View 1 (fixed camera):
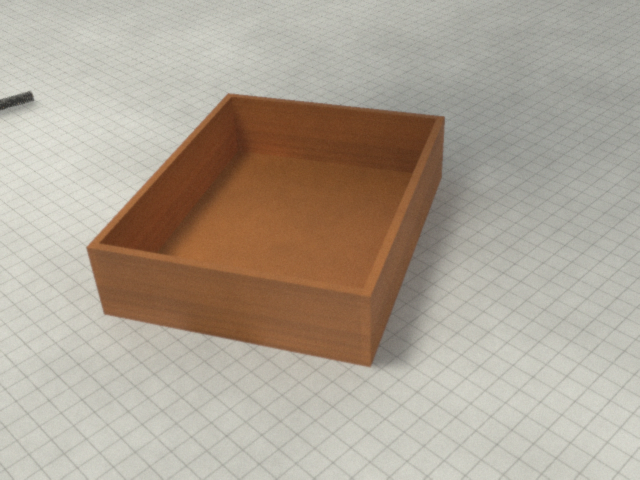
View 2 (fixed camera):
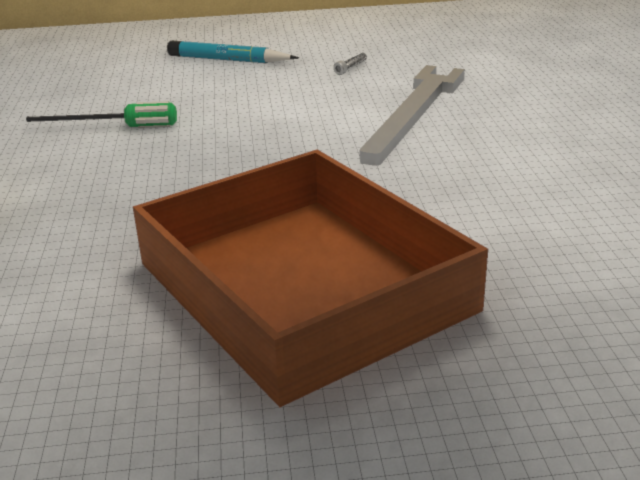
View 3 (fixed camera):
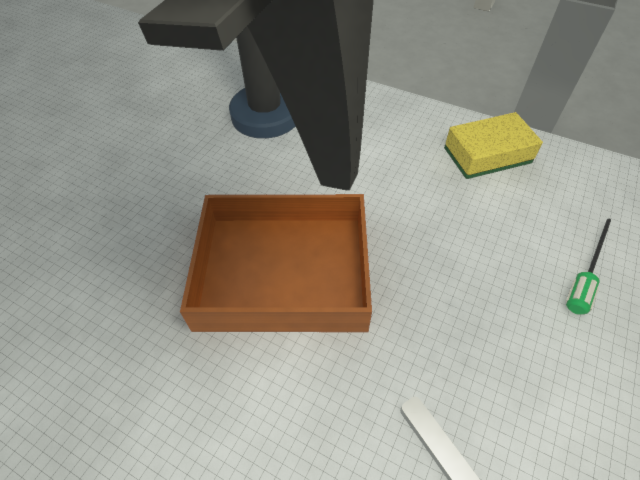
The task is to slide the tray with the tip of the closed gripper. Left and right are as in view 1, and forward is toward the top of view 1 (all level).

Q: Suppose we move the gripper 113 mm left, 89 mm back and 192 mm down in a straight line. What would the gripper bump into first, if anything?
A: Nothing
